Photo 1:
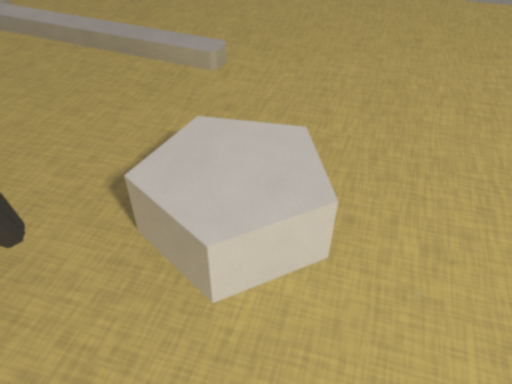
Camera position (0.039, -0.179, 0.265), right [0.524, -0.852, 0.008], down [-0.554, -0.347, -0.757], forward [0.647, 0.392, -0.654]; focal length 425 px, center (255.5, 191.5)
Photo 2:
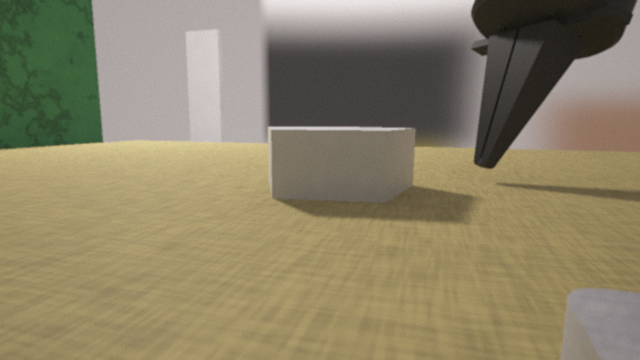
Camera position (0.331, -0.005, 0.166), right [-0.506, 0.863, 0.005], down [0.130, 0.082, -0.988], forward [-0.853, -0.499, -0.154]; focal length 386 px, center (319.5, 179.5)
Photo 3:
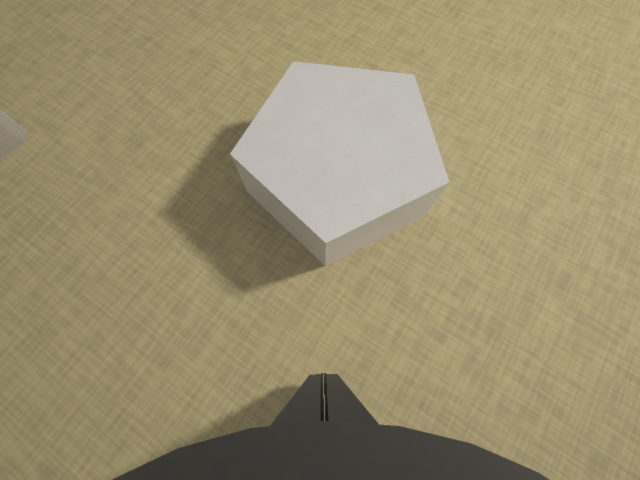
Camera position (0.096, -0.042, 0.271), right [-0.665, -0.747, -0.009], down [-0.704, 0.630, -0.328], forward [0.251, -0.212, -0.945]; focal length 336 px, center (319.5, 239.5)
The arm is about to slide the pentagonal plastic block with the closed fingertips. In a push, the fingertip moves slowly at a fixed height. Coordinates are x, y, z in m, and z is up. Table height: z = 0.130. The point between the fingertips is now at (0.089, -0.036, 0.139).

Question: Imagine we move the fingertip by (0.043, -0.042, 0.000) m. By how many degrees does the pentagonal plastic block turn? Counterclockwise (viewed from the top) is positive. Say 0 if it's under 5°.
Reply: 0

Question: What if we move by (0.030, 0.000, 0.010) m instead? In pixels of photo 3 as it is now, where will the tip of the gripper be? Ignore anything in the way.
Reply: (266, 314)
